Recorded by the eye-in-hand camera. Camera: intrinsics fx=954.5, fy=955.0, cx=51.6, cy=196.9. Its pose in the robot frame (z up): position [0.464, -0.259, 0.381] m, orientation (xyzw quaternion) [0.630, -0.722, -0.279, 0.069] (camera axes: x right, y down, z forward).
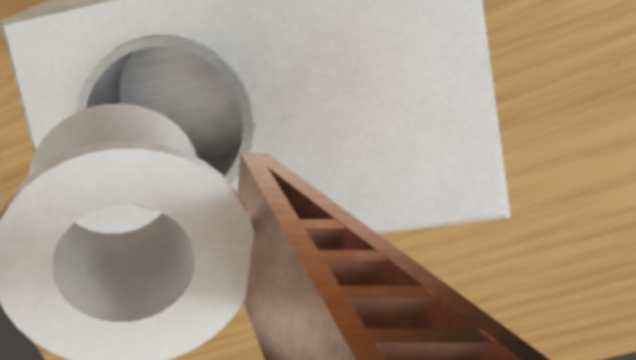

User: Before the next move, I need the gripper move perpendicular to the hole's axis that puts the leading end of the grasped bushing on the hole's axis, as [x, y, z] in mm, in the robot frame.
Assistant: [0.5, -1.0, -0.1]
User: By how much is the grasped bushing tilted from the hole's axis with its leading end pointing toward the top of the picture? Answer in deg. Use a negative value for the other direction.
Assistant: 12
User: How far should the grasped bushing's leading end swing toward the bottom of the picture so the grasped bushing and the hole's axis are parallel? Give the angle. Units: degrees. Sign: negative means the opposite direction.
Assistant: 12
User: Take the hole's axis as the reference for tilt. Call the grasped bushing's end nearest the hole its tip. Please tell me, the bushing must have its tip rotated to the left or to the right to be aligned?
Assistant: To the right.
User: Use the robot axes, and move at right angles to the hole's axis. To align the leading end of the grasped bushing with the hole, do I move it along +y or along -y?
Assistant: -y
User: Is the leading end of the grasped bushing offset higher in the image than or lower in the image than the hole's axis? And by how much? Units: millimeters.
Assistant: Lower, 0.6 mm
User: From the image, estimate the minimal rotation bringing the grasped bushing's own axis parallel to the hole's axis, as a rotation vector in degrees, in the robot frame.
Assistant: [-15, 15, 3]
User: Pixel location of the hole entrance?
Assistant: (161, 126)
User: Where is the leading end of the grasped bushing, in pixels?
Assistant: (114, 181)
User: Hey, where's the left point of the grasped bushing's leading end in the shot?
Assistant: (28, 186)
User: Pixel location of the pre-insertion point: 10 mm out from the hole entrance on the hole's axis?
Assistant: (149, 141)
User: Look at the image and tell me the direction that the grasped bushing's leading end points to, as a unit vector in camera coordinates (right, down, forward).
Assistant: [0.00, -0.52, 0.86]
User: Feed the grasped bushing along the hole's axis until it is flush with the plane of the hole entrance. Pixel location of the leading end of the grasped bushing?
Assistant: (156, 129)
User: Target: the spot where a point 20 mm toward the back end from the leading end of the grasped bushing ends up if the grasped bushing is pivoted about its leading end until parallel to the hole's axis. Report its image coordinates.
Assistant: (75, 228)
